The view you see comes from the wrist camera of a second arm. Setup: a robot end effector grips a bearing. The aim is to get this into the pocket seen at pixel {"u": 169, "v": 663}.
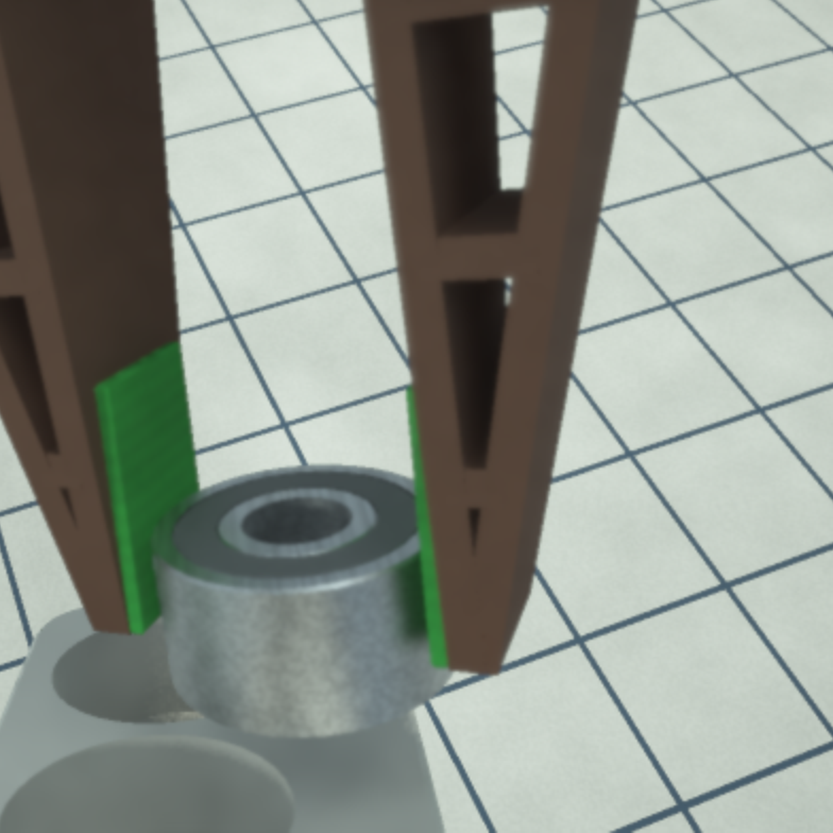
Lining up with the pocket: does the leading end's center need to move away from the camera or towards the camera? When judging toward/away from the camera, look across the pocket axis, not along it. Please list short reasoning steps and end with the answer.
Leading end at (312, 651), pocket at (169, 663)
Gap along the axis ≈ 12.0 mm
Pushed straight in, it lands at (321, 771)
Its miss has a component of 117.8 px towards the camera
Scale that way ≈ 4.8 px/mm
Offset = 117.8 / 4.8 = 24.5 mm
Answer: away
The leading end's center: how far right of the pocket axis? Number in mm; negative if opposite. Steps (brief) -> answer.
Leading end at (312, 651), pocket at (169, 663)
Gap along the axis ≈ 12.0 mm
Pushed straight in, it lands at (321, 771)
Its miss has a component of 140.9 px right
Scale that way ≈ 9.65 px/mm
Offset = 140.9 / 9.65 = 14.6 mm
Answer: 14.6
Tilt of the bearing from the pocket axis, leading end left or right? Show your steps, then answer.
Leading end at (312, 651)
10 mm back along its center line: (300, 552)
If it were straight, that would be at (305, 548)
The difference has a component of 5.6 px left
At about 11.12 px/mm, that's 5.6 / 11.12 = 0.5 mm
Its rear end leans asin(0.5 / 10) = 3° that way, so its leading end points right
Answer: right
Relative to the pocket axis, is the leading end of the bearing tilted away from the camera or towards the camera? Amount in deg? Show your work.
If it were straight, the bearing would be seen about 64° from end-on
It's seen about 60° from end-on
Its rear end leans 64 - 60 = 4° towards the camera, so its leading end points away from the camera
Answer: away, 4°
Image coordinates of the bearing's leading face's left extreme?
(170, 669)
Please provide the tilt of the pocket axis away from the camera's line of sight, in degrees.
64°
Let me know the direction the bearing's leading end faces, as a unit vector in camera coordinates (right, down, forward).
[0.14, 0.96, 0.24]
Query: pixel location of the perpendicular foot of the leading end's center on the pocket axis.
(160, 564)
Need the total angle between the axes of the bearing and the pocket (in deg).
5°
